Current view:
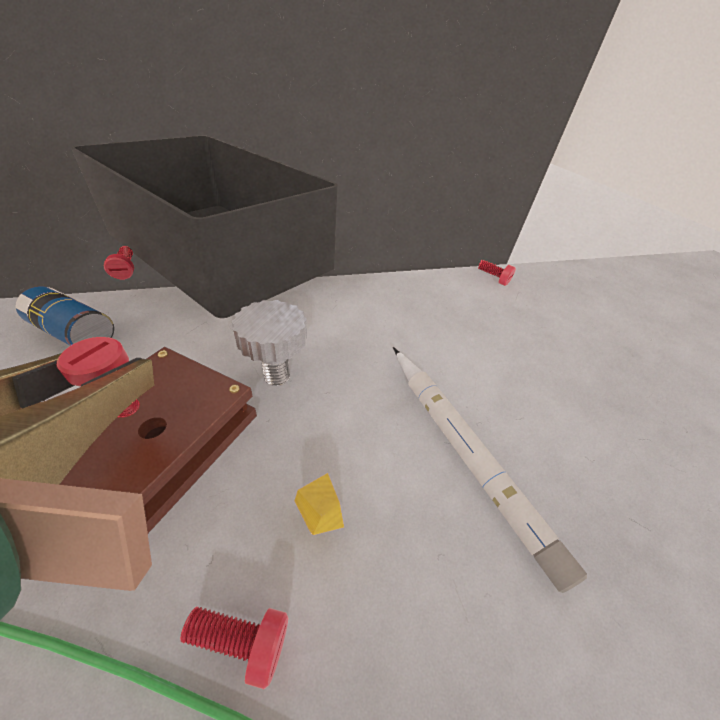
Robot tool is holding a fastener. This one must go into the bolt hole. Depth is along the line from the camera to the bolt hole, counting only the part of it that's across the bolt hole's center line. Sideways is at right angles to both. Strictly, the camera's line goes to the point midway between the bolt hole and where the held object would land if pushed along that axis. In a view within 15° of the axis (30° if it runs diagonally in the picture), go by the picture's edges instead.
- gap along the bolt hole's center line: 12.9 mm
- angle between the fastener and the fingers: 66°
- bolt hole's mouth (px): (152, 427)
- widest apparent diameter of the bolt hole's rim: 31 px
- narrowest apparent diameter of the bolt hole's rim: 19 px

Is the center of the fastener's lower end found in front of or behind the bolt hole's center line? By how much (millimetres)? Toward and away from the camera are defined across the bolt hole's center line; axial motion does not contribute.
4.5 mm behind
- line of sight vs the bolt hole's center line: 42°
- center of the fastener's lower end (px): (126, 408)
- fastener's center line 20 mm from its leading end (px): (104, 375)
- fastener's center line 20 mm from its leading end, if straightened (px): (104, 375)

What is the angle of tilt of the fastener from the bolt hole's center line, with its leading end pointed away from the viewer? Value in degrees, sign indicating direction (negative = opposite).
0
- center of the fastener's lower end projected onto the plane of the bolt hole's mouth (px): (138, 426)
